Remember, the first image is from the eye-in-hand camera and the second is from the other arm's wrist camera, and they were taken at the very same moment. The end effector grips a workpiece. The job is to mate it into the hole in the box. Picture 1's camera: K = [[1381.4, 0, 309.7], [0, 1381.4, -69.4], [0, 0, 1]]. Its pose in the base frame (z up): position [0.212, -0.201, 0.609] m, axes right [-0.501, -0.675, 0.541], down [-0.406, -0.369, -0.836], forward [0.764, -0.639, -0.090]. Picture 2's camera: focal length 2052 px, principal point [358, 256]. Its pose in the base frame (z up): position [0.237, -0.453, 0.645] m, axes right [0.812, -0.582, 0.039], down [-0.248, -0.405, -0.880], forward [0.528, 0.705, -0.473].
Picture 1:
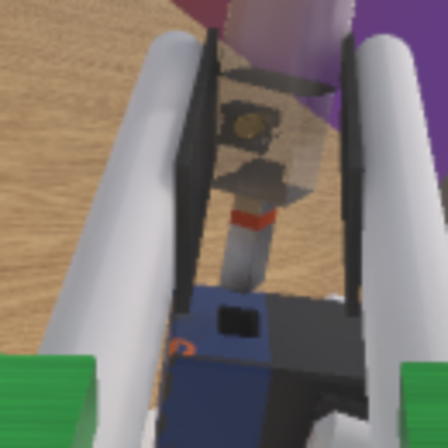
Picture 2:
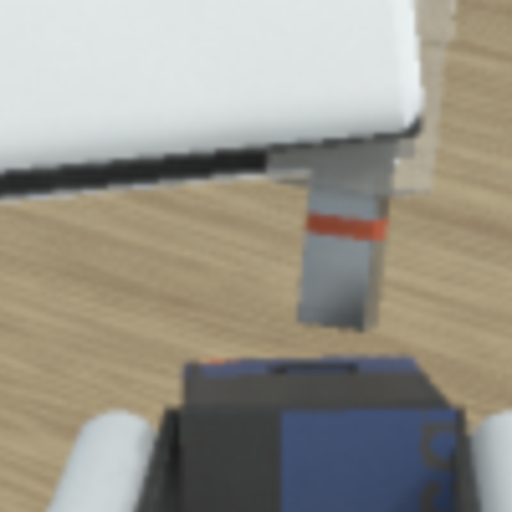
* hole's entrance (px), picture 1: [238, 321]
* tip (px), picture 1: [241, 285]
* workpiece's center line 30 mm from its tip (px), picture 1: [283, 53]
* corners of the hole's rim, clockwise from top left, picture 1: [219, 306], [256, 310], [258, 337], [219, 333]
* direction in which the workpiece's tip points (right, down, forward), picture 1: [-0.18, 0.98, 0.05]
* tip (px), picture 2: [337, 325]
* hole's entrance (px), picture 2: [311, 367]
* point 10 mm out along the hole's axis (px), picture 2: [310, 258]
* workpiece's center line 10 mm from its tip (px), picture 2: [347, 216]
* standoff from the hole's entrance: 3.8 mm
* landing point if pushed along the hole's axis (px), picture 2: [337, 367]
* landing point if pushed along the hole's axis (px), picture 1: [236, 313]
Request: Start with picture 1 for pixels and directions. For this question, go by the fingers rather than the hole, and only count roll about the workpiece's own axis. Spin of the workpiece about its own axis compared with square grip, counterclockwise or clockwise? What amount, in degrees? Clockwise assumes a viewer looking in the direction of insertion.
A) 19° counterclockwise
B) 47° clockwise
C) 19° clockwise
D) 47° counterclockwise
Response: C
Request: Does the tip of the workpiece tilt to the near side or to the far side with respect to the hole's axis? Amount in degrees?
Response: near side, 6°
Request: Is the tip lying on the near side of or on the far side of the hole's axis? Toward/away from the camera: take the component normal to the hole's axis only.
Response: far side
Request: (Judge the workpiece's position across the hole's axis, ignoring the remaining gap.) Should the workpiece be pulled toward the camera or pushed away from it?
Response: pulled
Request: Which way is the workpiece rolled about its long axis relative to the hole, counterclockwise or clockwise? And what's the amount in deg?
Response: clockwise, 24°
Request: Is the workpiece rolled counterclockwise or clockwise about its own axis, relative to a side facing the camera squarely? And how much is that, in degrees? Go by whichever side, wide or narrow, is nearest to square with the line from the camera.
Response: Unclear from this view: probably between 44° clockwise and 13° clockwise. I'd look again from closer, or from another side.
